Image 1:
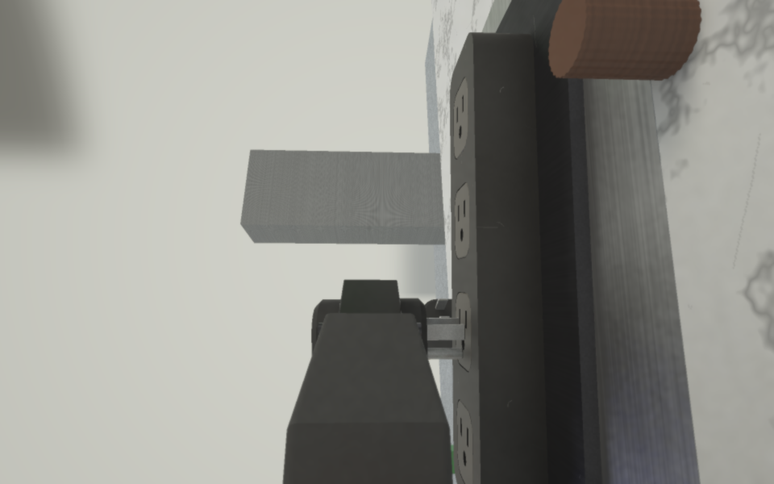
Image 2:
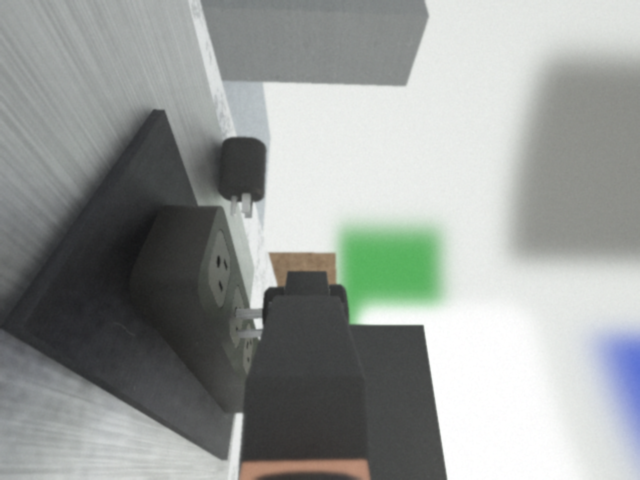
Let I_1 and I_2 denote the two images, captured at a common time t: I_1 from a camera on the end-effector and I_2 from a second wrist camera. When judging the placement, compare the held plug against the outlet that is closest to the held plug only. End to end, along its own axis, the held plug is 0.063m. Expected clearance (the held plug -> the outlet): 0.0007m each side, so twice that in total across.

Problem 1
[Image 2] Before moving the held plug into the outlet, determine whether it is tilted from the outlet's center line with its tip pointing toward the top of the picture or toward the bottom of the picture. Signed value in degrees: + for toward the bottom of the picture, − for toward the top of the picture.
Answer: 2

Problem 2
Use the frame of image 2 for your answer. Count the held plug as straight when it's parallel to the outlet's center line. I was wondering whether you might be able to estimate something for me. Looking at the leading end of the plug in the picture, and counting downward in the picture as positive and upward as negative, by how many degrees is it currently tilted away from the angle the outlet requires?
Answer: +2°

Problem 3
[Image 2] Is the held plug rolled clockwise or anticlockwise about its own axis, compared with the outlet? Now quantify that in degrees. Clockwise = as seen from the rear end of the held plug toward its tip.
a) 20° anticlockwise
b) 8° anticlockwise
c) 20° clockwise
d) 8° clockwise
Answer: d

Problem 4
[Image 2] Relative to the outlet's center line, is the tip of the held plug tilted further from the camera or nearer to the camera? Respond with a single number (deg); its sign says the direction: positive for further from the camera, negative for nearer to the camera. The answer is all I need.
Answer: 0

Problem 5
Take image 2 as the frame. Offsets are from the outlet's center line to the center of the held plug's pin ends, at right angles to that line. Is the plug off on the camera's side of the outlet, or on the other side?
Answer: the camera's side
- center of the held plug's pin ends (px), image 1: (462, 339)
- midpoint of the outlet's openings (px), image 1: (462, 330)
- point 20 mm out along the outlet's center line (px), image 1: (418, 329)
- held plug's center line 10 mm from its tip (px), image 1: (439, 340)
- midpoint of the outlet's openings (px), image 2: (237, 316)
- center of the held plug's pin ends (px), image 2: (237, 319)
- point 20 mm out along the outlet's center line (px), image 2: (271, 316)
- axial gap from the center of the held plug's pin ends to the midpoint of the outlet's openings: 1.1 mm
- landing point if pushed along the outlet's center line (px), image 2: (235, 319)
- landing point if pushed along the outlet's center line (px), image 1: (464, 339)

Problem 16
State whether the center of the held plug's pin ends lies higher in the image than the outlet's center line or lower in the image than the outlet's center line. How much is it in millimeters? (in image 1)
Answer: lower, 4.3 mm
